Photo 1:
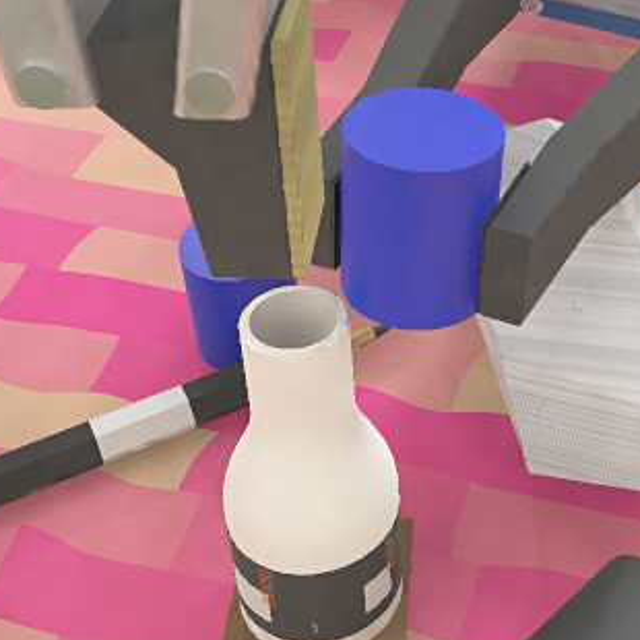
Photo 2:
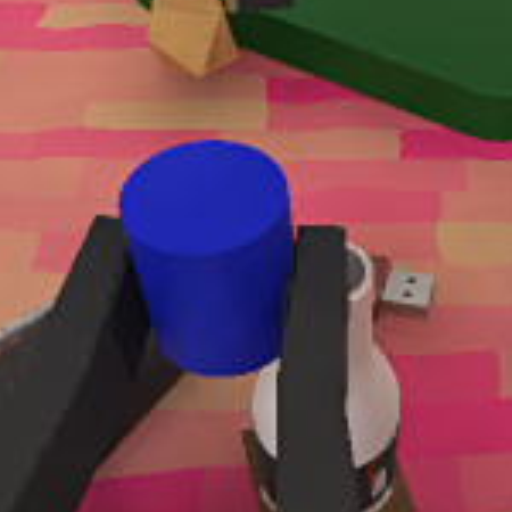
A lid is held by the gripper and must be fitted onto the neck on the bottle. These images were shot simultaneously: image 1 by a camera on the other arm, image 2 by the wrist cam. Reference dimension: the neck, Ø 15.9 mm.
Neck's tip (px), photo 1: [294, 318]
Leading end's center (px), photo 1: [416, 283]
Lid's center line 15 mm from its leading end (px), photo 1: [420, 200]
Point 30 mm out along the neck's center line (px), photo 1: [275, 144]
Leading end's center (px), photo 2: [229, 320]
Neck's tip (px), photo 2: [326, 270]
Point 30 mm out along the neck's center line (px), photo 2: [326, 127]
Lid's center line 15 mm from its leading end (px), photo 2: [216, 254]
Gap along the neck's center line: 0.8 mm
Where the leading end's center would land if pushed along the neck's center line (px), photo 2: [230, 323]
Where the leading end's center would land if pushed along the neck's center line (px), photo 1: [416, 287]

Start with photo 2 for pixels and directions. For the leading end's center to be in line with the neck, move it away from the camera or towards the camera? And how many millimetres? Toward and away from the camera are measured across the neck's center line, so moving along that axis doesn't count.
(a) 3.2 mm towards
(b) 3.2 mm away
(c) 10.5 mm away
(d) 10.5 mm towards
c

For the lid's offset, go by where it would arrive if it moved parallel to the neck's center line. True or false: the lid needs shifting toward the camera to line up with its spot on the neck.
False

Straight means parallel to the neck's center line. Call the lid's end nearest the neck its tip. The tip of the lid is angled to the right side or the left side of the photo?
It is angled to the right side.

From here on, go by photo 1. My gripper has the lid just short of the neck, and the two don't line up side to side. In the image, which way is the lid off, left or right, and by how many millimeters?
Right, 18.2 mm

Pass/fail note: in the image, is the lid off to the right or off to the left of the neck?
Off to the right
